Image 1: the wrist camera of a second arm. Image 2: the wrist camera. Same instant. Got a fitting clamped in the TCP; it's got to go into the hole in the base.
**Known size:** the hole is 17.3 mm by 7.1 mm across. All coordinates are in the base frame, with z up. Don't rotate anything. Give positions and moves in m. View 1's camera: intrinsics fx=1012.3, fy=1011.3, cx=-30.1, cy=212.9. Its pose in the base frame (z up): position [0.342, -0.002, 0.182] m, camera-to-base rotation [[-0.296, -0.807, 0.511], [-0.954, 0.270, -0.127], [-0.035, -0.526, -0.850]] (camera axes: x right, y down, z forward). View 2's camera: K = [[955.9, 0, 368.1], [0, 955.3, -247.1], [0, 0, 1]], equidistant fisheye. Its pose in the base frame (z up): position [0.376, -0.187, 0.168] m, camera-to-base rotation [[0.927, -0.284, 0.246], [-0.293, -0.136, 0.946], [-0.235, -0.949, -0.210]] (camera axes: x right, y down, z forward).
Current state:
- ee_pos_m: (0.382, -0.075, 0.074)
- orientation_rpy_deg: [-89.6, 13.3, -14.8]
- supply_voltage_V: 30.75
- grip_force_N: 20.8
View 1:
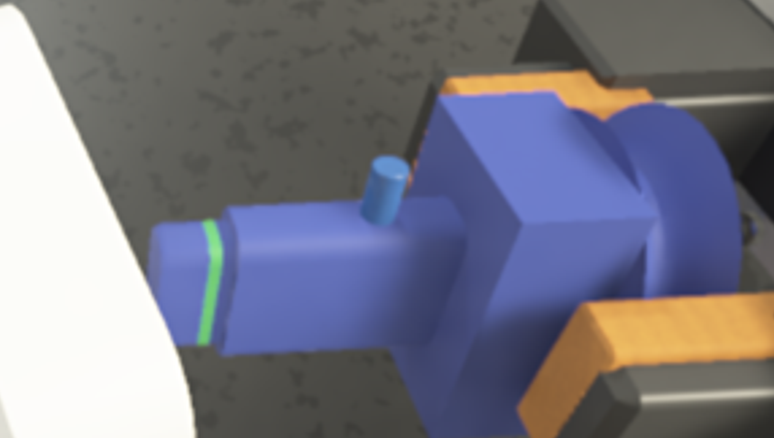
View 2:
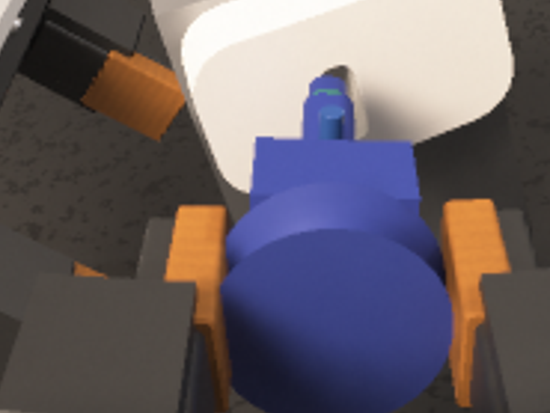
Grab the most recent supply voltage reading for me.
30.75 V

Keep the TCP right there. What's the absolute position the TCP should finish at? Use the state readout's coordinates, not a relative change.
(0.382, -0.075, 0.074)
